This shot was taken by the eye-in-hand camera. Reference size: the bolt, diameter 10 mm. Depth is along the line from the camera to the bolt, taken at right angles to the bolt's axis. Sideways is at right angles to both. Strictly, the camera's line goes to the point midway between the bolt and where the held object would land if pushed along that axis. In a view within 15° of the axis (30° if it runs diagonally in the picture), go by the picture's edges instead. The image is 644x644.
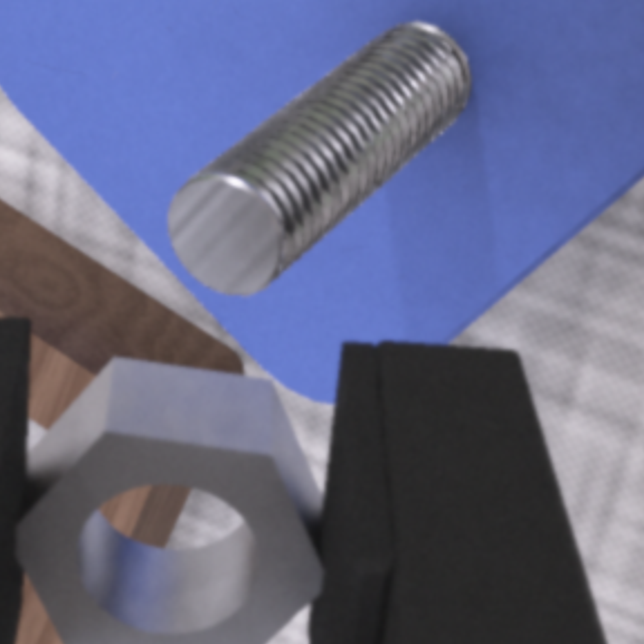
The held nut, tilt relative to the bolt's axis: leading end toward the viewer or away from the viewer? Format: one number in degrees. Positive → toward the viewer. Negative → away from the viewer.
-18
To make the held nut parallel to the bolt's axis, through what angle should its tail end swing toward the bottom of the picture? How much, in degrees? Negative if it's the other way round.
-20
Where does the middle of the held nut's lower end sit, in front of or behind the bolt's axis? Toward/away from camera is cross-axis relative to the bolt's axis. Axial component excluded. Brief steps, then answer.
Leading end at (173, 479), bolt at (222, 237)
Gap along the axis ≈ 28.5 mm
Pushed straight on, it lands at (372, 287)
Its miss has a component of 78.5 px toward the viewer
Scale that way ≈ 11.32 px/mm
Offset = 78.5 / 11.32 = 6.9 mm
=> in front
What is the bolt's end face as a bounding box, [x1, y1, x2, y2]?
[165, 175, 281, 297]
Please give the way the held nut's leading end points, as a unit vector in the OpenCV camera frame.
[0.10, -0.51, 0.86]
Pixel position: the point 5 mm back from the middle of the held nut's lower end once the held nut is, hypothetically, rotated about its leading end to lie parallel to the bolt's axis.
(131, 519)
